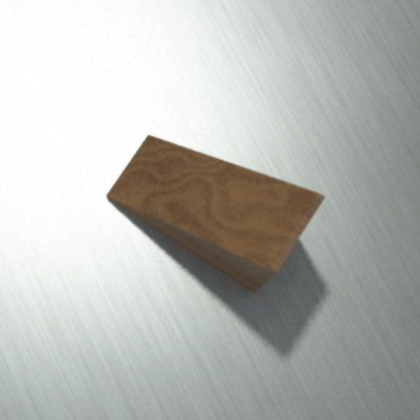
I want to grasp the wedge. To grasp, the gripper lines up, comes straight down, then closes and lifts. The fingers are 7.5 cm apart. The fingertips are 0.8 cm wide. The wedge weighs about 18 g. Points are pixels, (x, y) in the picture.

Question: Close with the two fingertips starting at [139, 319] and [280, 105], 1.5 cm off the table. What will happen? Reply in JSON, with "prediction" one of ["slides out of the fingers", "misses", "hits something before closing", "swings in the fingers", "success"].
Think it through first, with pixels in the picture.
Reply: Way in: clear.
The fingers overlap it by 1.6 cm from their tips.
Width at the pads: 2.2 cm
Once gripped, the pads press on it head-on.
Weight: about 18 g
Center of mass: [226, 217], 0.5 cm horizontally from the middle of where it's gripped
The pads can hold that.
Answer: {"prediction": "success"}
